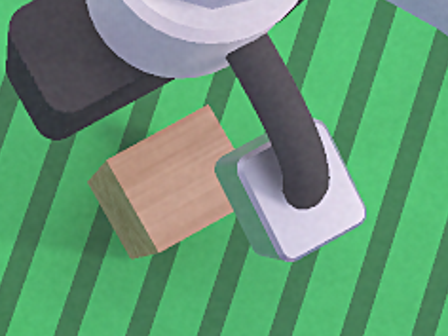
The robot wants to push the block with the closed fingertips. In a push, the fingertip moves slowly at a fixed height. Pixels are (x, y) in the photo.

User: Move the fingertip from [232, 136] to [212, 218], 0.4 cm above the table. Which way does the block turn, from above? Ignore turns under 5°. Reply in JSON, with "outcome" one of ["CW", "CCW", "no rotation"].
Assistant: {"outcome": "CW"}
